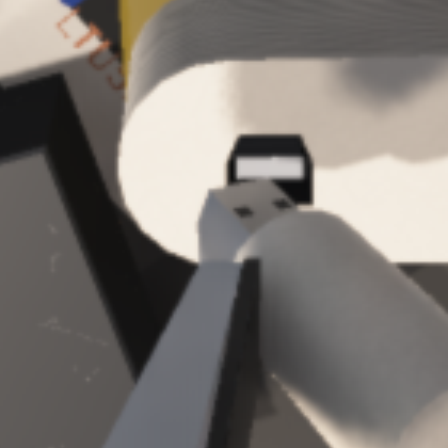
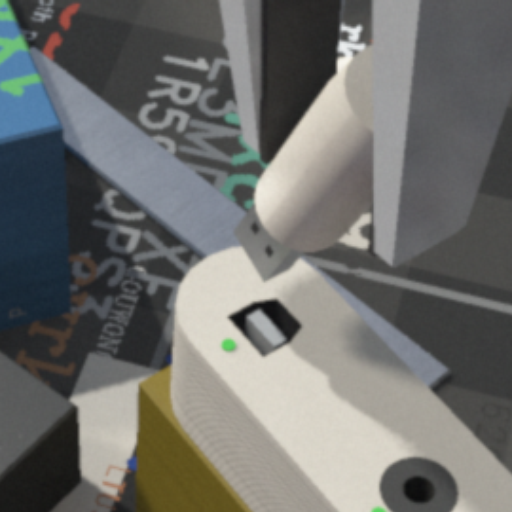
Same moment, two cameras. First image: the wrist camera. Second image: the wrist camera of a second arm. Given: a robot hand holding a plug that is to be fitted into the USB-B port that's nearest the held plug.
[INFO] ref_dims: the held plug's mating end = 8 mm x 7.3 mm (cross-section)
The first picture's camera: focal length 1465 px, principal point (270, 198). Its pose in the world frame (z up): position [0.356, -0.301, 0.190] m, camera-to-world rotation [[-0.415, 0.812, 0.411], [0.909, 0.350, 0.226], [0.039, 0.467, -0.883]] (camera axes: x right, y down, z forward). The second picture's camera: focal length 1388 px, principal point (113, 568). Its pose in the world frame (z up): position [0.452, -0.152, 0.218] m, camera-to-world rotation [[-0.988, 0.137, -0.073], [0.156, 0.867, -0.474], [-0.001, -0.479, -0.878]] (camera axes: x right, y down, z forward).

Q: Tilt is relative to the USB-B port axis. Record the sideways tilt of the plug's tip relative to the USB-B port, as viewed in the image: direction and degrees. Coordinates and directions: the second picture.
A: Left, 16.2°

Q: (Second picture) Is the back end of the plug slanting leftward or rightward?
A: It slants rightward.

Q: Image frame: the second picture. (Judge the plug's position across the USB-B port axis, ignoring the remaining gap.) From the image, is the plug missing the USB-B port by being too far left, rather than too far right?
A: Yes

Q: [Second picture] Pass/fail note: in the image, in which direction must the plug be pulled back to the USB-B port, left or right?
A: Right

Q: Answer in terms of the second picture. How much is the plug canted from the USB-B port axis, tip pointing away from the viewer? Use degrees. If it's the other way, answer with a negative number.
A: 14.4

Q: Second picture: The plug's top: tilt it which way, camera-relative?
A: Away from the camera.

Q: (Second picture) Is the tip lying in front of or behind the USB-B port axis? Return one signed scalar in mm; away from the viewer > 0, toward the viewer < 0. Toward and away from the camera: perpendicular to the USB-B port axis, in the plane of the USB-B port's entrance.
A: 3

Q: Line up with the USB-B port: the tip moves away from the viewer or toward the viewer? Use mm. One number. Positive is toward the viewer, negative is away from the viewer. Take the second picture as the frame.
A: 3
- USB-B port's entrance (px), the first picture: (269, 171)
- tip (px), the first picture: (238, 219)
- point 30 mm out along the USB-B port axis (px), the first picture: (284, 342)
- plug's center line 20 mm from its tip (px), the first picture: (336, 322)
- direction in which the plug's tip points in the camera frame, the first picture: [-0.40, -0.39, 0.83]
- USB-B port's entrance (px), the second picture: (267, 324)
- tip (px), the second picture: (269, 246)
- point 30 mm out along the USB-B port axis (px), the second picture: (291, 167)
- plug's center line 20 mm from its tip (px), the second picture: (326, 176)
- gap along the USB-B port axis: 12 mm
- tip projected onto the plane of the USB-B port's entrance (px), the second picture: (261, 304)
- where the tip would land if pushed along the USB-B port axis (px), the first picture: (235, 159)

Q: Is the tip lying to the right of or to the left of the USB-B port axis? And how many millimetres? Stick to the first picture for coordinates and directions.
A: left, 3 mm

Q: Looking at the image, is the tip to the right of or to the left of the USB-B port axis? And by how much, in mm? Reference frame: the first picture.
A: left, 3 mm

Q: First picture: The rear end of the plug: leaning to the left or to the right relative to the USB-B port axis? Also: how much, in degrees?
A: right, 21.5°

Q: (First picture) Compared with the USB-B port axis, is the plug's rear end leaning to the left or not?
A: no
